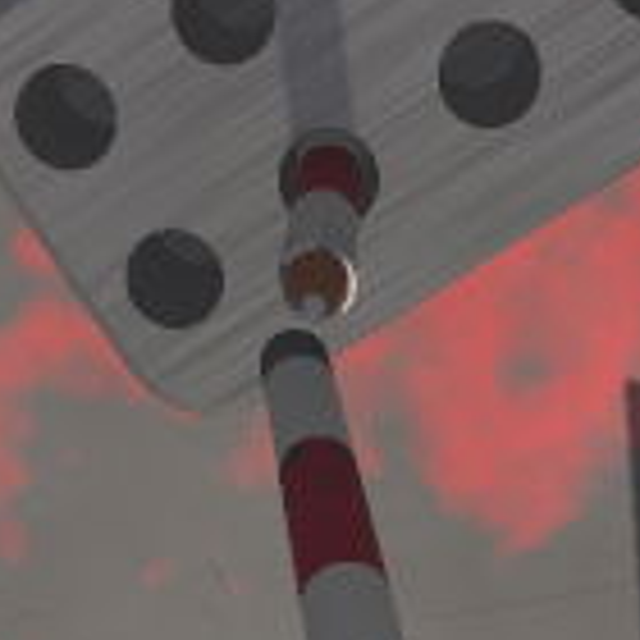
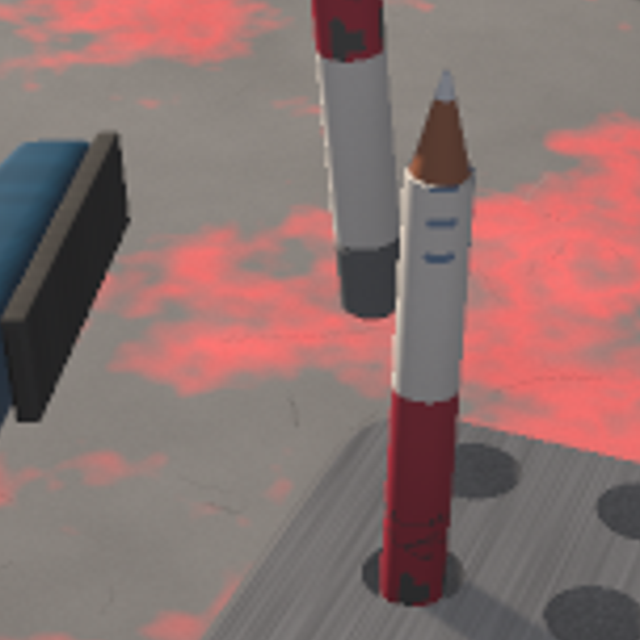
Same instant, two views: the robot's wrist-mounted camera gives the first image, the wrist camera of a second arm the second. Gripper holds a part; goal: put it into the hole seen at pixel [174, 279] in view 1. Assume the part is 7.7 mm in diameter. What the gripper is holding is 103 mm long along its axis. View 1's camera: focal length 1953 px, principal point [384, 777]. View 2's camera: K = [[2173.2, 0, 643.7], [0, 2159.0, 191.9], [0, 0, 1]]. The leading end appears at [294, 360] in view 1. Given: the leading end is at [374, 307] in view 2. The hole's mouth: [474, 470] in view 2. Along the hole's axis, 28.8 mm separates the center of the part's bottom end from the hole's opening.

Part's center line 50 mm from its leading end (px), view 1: [333, 539]
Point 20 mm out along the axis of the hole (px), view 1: [158, 319]
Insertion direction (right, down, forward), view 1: [0.00, -0.46, 0.89]
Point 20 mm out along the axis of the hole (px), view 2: [484, 338]
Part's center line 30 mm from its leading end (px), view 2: [353, 80]
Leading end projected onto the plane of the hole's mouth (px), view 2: [363, 505]
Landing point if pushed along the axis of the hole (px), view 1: [302, 298]
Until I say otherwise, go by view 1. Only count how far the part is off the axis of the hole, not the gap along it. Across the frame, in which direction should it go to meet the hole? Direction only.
left
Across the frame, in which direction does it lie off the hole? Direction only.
right
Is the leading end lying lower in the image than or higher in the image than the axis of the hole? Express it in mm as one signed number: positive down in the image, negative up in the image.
+2.3
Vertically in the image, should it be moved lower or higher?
Higher
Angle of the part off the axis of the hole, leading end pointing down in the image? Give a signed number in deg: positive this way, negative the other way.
-3
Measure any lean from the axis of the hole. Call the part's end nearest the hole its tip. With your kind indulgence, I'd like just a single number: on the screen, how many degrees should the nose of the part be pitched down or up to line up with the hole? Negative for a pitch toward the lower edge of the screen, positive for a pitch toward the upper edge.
-3°
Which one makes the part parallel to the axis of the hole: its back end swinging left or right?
Left
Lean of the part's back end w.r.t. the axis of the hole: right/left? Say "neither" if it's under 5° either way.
Right
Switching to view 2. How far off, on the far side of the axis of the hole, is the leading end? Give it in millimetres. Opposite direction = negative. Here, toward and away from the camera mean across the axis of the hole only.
-8.5
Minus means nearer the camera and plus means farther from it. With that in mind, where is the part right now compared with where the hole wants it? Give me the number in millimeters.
-8.5 mm
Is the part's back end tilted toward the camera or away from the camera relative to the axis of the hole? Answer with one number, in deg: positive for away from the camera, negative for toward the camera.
-1
